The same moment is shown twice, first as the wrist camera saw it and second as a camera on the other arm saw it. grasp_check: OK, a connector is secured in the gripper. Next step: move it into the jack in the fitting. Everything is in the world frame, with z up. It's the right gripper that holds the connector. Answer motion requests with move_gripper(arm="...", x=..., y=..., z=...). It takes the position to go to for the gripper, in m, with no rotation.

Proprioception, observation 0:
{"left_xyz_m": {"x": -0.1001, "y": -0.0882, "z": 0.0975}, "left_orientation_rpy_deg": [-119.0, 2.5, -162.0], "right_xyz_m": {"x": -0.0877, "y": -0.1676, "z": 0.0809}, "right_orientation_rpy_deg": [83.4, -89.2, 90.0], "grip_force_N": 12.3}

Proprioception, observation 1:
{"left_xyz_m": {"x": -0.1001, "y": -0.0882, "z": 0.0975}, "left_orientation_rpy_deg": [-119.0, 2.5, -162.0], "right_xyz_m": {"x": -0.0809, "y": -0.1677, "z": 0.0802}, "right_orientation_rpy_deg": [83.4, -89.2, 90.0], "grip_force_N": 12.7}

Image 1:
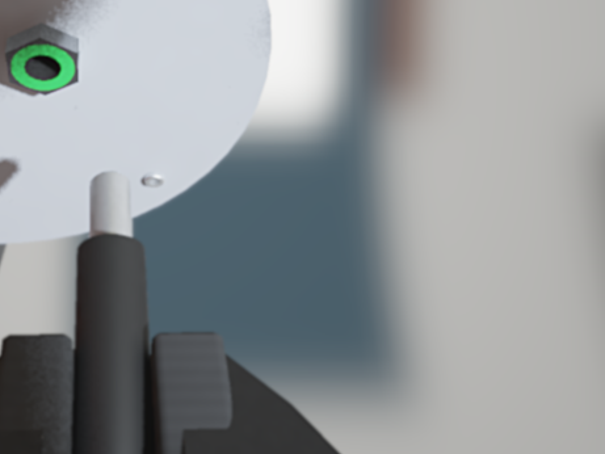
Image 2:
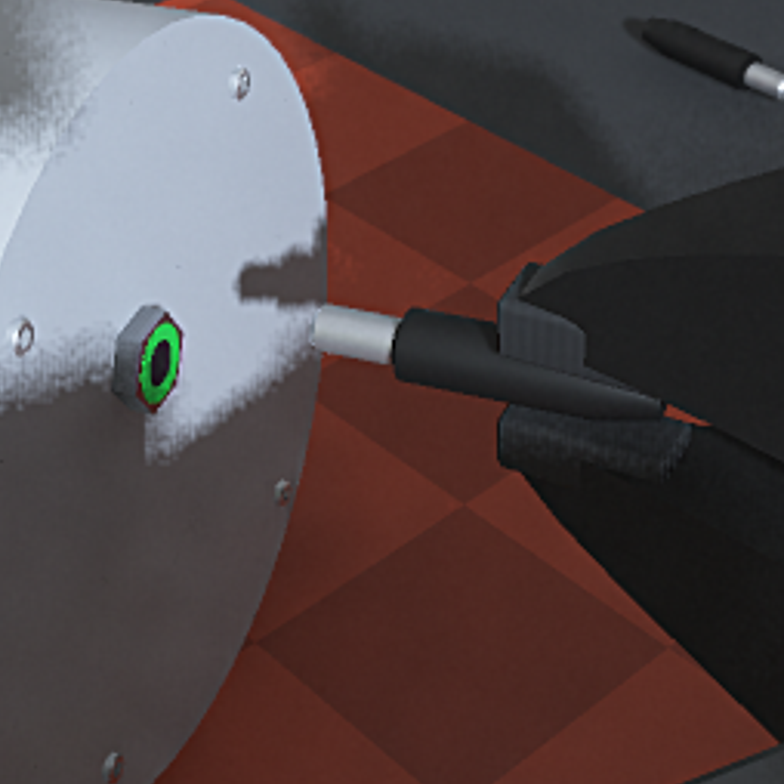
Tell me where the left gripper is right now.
{"x": -0.1001, "y": -0.0882, "z": 0.0975}

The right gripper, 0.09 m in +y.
move_gripper(arm="right", x=-0.0809, y=-0.0777, z=0.0802)
